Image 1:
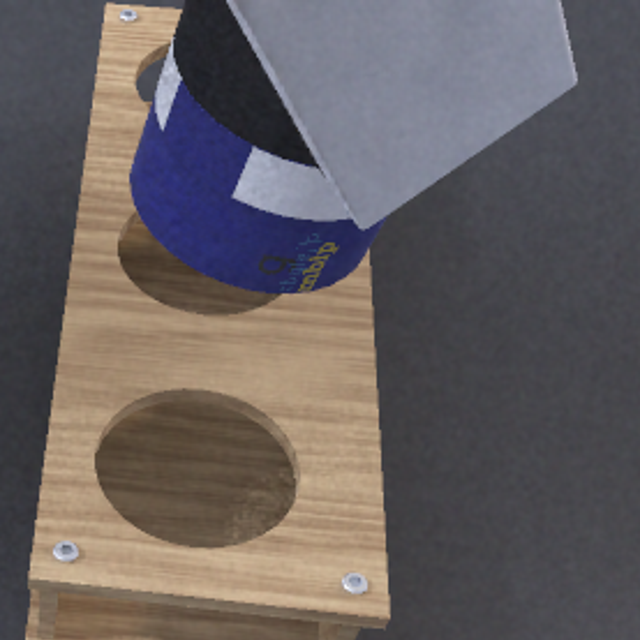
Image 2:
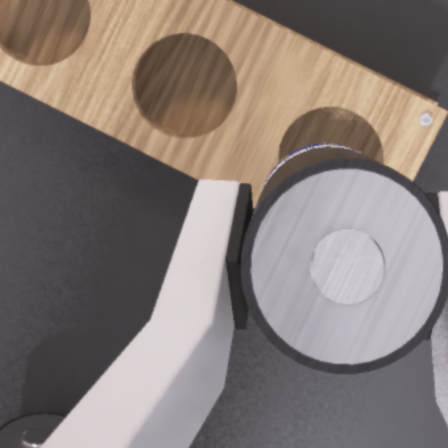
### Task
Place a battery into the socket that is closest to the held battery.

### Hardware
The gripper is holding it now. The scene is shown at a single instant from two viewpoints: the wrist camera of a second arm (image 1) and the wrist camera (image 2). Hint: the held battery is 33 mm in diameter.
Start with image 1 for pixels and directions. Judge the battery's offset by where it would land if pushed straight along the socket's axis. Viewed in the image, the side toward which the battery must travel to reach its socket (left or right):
Right
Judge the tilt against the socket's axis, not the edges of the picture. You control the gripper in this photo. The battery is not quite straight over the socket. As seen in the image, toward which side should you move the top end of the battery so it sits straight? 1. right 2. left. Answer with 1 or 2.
2
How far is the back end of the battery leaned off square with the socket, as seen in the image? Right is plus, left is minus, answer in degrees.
9.0°
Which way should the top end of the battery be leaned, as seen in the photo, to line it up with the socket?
Left
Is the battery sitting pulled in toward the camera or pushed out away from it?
Pulled in toward the camera, 0.9 mm.
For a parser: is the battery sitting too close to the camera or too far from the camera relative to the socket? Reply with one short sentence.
It is too close to the camera.
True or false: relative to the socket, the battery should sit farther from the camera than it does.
True
